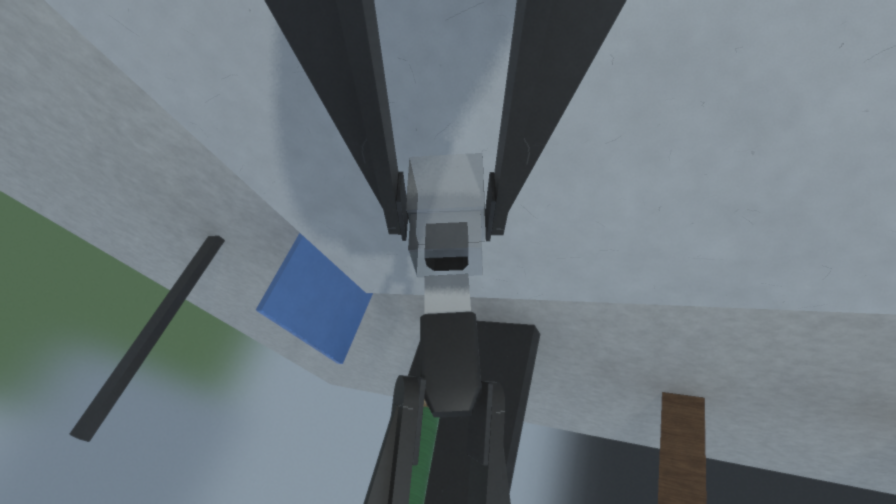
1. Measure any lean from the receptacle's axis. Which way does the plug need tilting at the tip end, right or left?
Right
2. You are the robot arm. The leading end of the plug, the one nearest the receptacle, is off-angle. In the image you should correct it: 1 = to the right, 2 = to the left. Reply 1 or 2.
1
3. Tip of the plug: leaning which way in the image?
Left
